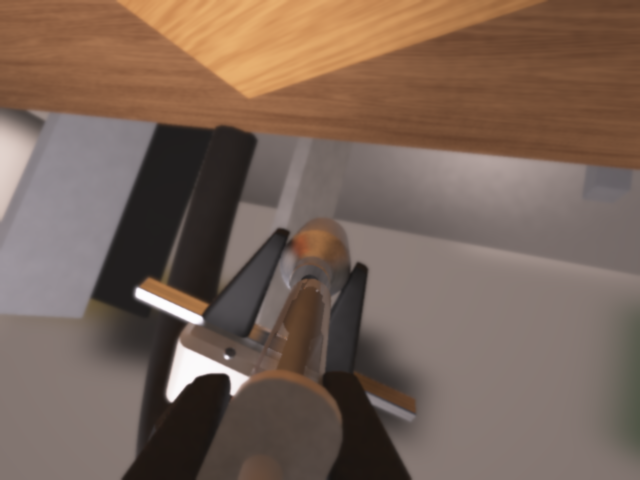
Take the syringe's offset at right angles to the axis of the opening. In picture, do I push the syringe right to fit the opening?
No
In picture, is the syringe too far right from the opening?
Yes
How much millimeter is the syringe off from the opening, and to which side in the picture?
1.3 mm to the right
